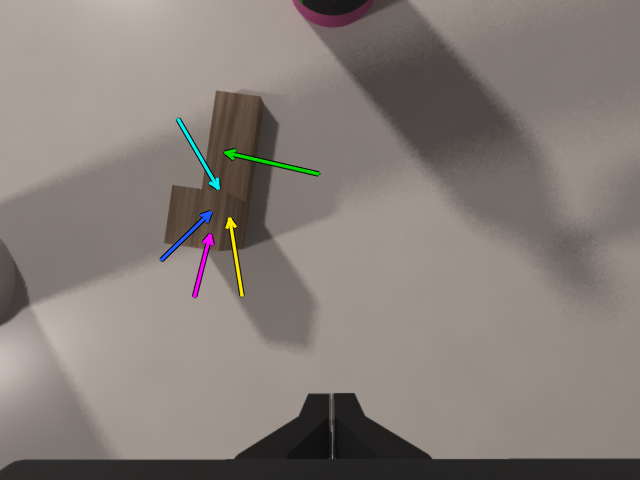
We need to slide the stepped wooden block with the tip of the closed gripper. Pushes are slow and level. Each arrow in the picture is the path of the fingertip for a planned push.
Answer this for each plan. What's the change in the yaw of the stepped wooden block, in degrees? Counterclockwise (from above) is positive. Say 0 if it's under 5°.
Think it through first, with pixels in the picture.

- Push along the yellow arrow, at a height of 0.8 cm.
Center of mass: (219, 195)
Path: (241, 295) to (229, 219)
The line of the push goes through the center of mass.
That leaves almost no lever to turn it.
Answer: 0
